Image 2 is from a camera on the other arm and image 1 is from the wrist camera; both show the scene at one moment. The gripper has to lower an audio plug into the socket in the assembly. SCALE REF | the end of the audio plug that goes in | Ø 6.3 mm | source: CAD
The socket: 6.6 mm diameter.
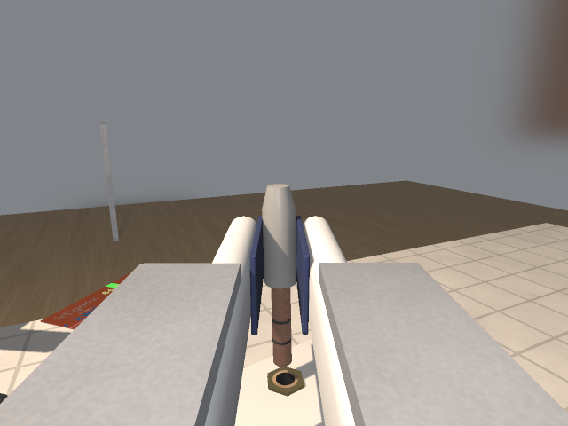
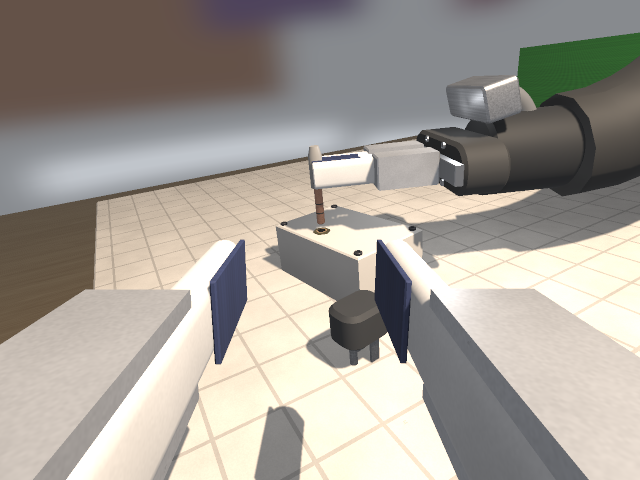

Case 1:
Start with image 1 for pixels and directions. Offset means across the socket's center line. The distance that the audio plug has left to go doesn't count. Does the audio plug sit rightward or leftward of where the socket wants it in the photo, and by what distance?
Leftward, 1 mm
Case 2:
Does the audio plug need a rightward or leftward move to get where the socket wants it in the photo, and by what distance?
Rightward, 1 mm
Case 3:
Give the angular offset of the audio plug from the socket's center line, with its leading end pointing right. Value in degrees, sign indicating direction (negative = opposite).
1
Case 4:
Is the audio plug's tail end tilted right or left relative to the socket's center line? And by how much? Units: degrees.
1 degree left
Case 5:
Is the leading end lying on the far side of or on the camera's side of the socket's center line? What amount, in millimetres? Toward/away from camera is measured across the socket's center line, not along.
0 mm
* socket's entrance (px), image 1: [285, 378]
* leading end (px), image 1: [282, 363]
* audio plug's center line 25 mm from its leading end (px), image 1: [280, 295]
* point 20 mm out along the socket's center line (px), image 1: [285, 327]
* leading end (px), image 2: [321, 223]
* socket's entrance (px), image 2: [321, 230]
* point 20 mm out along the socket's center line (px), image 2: [319, 206]
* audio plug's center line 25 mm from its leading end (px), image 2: [318, 193]
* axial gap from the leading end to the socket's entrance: 6 mm
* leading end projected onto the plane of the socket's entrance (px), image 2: [321, 230]
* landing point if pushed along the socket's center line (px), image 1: [282, 379]
